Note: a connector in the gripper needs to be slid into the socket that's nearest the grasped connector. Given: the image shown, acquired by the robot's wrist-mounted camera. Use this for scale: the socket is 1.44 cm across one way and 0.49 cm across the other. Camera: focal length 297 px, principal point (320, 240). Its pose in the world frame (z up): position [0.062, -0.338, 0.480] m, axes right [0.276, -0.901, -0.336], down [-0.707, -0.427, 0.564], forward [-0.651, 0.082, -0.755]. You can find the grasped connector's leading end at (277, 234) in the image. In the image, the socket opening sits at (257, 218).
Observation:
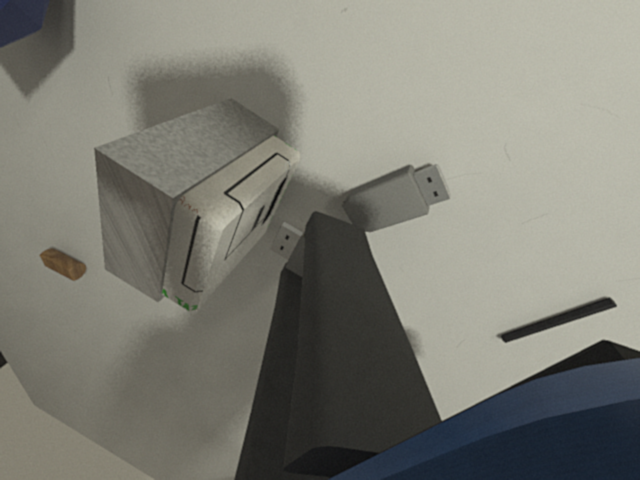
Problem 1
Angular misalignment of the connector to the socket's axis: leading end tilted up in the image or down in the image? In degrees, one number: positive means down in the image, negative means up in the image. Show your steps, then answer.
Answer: Leading end at (277, 234)
10 mm back along its center line: (298, 247)
If it were straight, that would be at (298, 247)
The difference has a component of 0.8 px up in the image
At about 2.48 px/mm, that's 0.8 / 2.48 = 0.3 mm
Its tail end leans asin(0.3 / 10) = 2° that way, so its leading end points down in the image
=> 2

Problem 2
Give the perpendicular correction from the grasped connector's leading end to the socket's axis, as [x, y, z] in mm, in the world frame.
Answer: [1.2, -0.2, -0.4]

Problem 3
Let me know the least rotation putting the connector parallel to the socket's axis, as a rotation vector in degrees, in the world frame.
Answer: [0, 0, -3]

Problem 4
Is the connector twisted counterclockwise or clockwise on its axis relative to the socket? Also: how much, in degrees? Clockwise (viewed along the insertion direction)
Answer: 5° clockwise

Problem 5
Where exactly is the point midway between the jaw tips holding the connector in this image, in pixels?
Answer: (319, 253)

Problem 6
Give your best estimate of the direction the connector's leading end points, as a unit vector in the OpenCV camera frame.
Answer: [-0.86, -0.51, 0.00]

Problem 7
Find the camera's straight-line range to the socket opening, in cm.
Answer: 12.2 cm

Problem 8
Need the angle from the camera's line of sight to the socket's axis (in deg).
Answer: 80

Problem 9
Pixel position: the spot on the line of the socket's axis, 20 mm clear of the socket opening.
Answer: (299, 245)

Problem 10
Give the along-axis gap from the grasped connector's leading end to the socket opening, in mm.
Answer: 10.1

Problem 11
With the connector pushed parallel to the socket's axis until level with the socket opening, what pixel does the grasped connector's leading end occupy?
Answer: (256, 221)

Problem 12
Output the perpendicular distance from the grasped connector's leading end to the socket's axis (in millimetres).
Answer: 1.3

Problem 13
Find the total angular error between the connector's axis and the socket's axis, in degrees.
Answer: 3
